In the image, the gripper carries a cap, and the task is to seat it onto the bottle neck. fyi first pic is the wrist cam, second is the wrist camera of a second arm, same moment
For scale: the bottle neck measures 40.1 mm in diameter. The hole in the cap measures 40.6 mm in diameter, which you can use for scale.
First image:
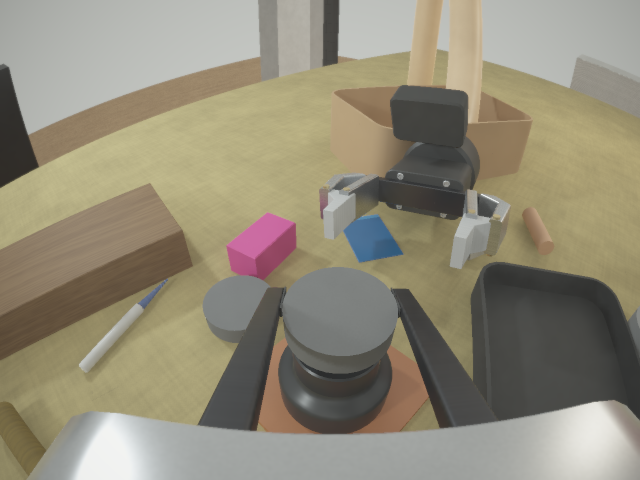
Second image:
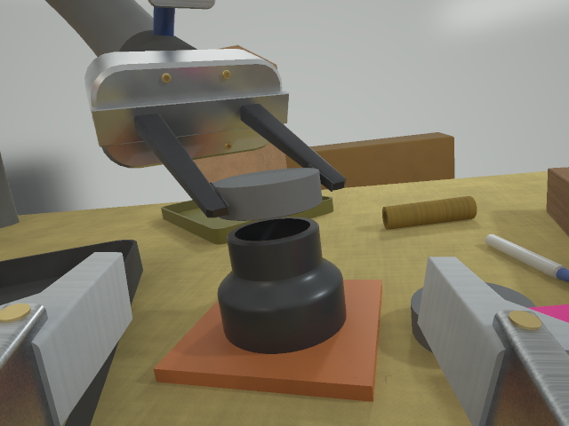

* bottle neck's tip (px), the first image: (337, 340)
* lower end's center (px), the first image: (338, 326)
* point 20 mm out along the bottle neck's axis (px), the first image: (340, 311)
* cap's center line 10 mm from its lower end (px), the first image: (340, 311)
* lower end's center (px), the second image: (269, 206)
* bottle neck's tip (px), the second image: (272, 228)
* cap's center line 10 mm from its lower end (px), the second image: (266, 183)
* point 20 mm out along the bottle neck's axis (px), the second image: (266, 183)
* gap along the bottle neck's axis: 10 mm
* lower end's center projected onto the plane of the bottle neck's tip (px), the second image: (272, 228)
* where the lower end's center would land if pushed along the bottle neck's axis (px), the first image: (337, 340)
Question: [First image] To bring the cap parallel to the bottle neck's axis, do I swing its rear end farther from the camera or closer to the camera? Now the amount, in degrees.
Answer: 0°
